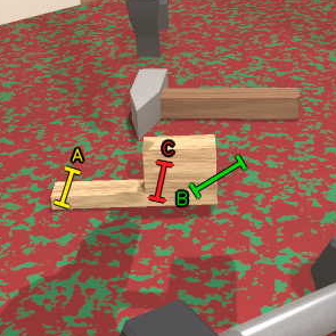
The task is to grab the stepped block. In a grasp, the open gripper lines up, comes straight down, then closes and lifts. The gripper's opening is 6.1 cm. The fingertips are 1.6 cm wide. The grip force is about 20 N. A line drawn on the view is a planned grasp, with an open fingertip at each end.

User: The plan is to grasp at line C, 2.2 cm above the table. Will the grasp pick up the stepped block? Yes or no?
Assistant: Yes
